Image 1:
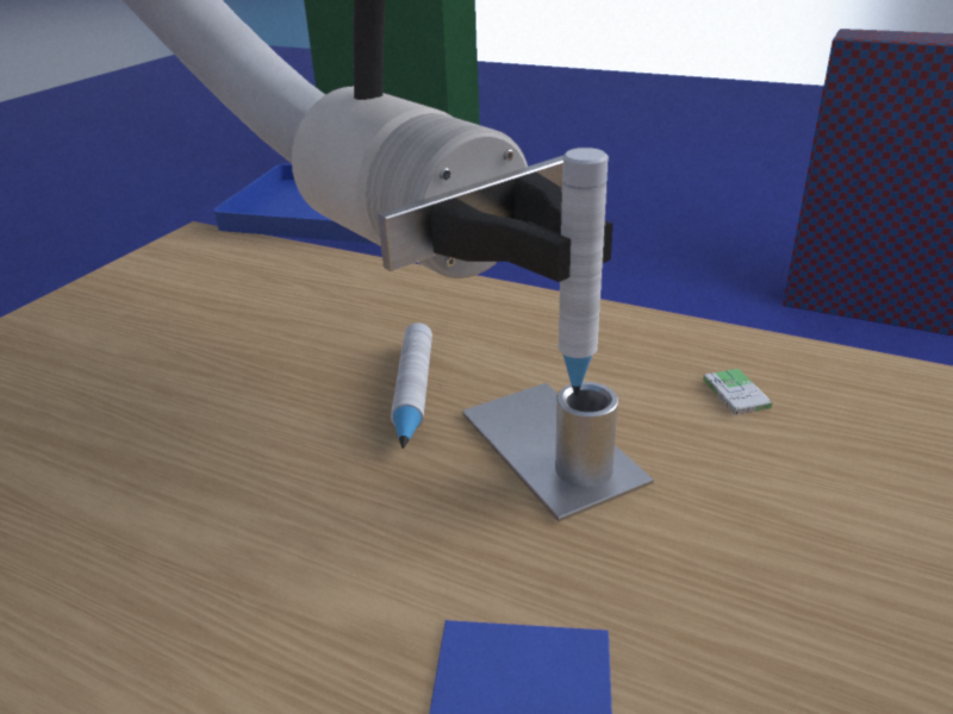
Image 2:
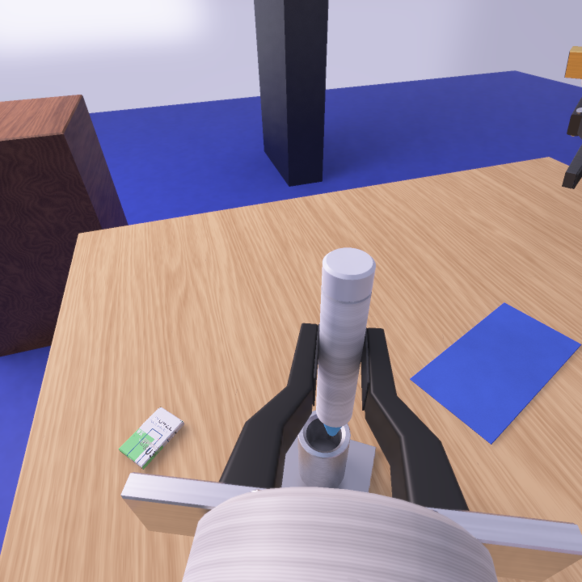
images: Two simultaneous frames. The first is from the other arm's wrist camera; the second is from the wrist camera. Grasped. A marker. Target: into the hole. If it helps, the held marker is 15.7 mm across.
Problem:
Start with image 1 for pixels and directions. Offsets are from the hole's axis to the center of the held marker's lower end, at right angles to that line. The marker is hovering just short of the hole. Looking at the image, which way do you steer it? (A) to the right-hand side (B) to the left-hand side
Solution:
A

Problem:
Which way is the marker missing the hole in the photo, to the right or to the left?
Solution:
It's missing it to the left.

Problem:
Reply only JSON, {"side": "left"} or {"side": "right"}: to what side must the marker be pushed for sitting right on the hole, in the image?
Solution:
{"side": "right"}
